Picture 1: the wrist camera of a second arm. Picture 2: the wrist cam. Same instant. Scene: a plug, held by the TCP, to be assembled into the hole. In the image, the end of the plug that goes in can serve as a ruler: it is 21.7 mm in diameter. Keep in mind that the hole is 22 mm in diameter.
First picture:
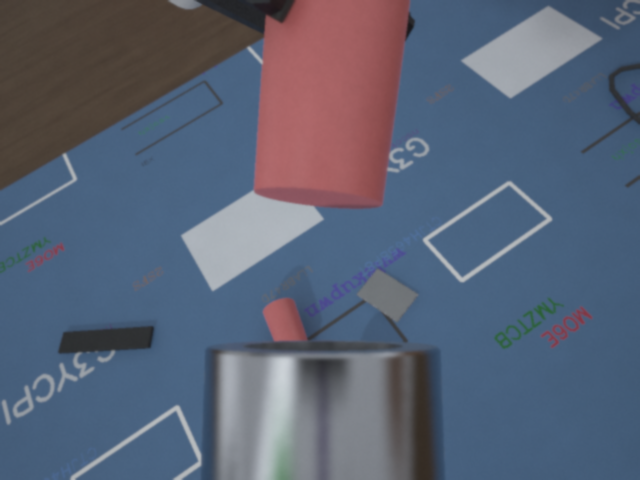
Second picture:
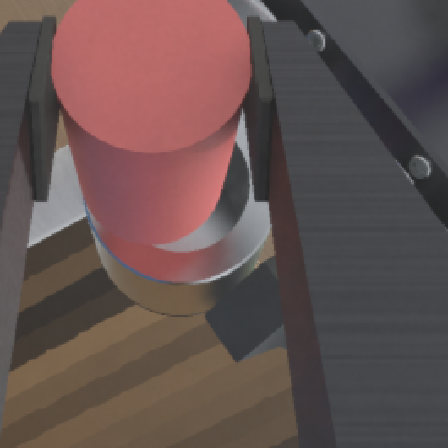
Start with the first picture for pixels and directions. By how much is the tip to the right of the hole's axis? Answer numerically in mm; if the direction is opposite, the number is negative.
-0.7
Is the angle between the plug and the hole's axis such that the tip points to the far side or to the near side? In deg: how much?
far side, 5°
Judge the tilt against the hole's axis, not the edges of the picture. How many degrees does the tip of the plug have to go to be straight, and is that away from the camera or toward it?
5°, toward the camera
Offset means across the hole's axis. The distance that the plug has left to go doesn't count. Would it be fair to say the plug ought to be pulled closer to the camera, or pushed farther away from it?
pulled
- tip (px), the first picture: (318, 199)
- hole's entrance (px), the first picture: (322, 345)
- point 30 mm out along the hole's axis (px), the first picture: (322, 137)
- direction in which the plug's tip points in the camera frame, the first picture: [-0.10, 0.99, -0.07]
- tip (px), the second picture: (151, 174)
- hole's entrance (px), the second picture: (181, 181)
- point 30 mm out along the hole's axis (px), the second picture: (183, 130)
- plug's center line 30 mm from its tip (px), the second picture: (151, 82)
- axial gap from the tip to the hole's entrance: 22.1 mm
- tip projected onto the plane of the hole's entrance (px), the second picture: (153, 206)
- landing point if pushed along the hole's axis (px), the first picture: (318, 343)
